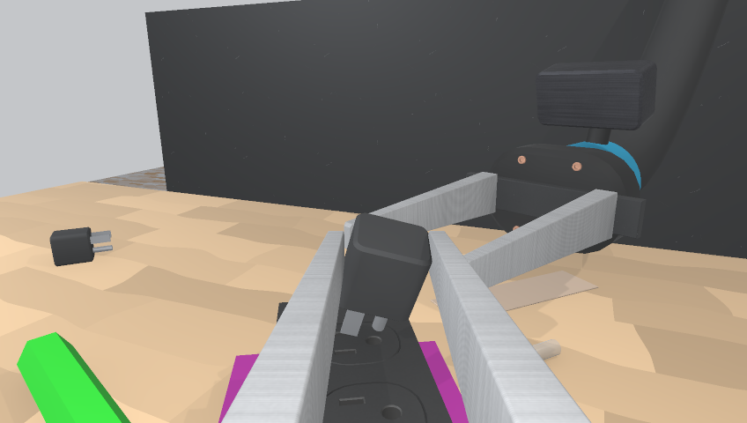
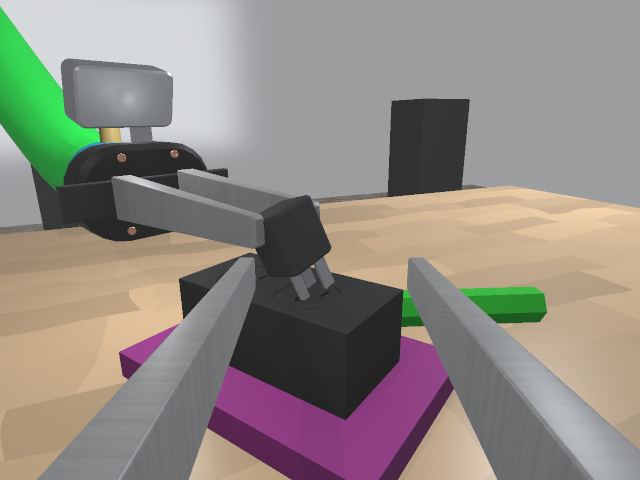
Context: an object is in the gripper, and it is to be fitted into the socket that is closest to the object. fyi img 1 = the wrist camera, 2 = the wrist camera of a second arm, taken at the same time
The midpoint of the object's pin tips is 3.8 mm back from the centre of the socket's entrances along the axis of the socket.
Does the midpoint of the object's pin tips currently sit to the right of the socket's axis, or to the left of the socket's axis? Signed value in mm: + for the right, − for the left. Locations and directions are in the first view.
+2
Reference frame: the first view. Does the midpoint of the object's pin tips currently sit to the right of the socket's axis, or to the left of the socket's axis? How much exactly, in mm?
Right, 2 mm
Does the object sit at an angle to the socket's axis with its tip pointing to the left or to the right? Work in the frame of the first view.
Left
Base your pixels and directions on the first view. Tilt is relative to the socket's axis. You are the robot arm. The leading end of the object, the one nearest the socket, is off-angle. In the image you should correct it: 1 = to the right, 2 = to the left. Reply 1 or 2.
1
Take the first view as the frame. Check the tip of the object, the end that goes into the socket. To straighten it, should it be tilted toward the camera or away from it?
Toward the camera
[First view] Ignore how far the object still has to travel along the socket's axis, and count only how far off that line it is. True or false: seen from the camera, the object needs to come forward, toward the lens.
True
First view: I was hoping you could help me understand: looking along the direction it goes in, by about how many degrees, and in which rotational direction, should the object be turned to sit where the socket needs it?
8° counterclockwise
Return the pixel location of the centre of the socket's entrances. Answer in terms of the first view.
[357, 341]
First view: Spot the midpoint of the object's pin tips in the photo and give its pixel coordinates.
[362, 324]
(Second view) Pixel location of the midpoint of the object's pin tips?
[313, 291]
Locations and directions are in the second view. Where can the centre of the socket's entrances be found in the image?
[307, 294]
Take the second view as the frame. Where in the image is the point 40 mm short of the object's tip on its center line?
[278, 214]
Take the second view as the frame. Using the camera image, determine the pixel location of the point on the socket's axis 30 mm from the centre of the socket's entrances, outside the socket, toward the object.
[306, 234]
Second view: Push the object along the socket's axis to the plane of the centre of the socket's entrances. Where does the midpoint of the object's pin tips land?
[313, 298]
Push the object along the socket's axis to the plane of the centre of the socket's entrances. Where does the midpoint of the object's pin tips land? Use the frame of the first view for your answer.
[363, 333]
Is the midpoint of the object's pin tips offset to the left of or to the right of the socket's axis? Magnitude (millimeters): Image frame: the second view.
Right, 3 mm
